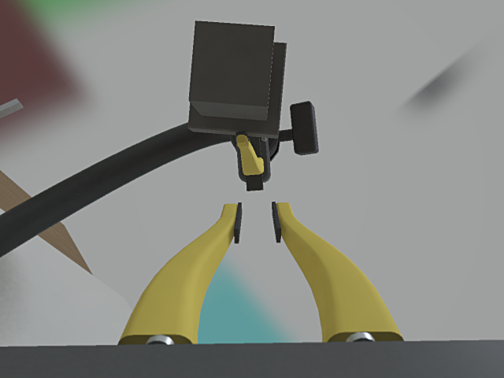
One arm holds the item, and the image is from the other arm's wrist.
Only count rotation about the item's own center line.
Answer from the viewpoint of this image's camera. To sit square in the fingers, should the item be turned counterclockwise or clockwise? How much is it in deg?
Counterclockwise, 9°
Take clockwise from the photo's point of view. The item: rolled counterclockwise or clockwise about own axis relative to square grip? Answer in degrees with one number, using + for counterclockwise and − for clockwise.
-9
